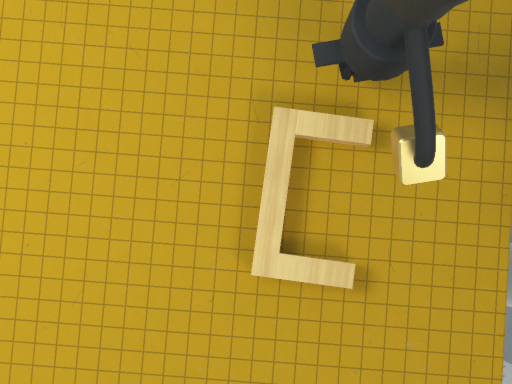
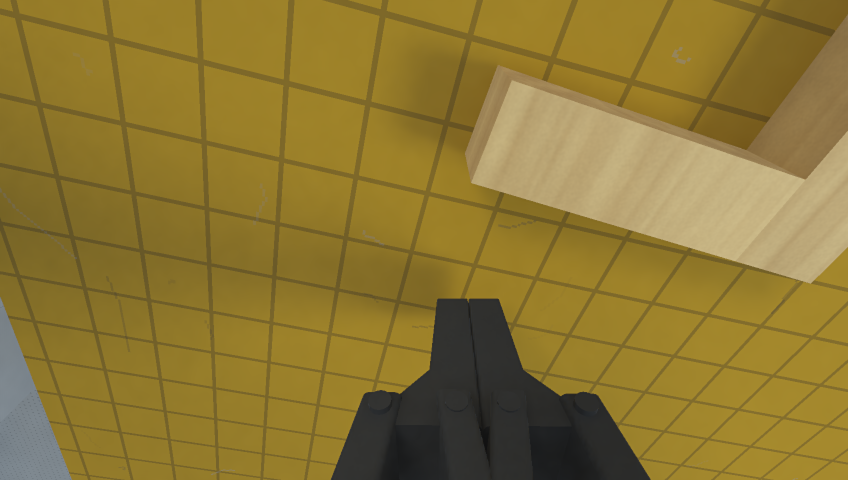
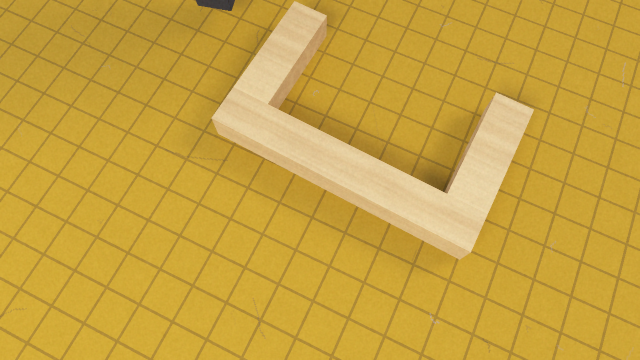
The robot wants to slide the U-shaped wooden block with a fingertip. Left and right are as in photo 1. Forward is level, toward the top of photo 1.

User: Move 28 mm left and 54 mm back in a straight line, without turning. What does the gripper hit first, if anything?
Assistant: The U-shaped wooden block
